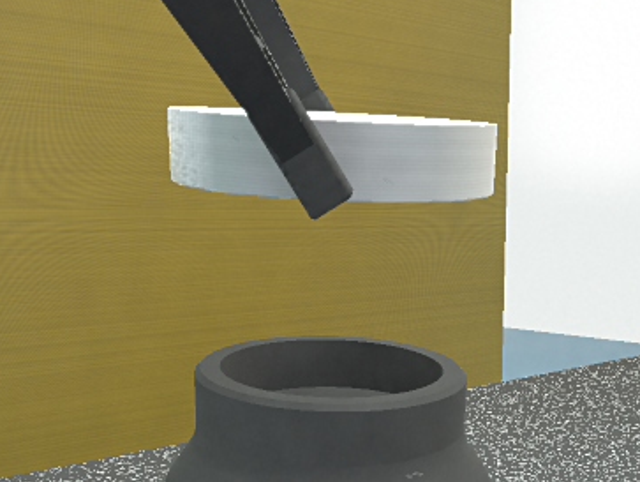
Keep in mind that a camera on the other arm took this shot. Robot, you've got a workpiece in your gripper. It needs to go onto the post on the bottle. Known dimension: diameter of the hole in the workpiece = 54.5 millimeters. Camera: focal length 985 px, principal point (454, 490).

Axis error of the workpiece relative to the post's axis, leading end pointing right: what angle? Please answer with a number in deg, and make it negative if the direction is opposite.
0.2

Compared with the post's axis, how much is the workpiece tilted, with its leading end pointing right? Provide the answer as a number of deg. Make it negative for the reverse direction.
0.2

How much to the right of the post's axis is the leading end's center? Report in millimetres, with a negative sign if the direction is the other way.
0.1

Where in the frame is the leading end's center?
(335, 185)

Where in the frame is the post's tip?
(333, 365)

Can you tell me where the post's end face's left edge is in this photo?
(200, 362)

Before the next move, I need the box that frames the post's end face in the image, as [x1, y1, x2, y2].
[199, 335, 461, 403]

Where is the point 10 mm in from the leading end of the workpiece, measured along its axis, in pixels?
(335, 127)

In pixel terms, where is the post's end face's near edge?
(332, 403)

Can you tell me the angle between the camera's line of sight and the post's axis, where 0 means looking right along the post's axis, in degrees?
75.1°

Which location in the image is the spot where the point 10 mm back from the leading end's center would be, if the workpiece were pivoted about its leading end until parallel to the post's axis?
(335, 127)
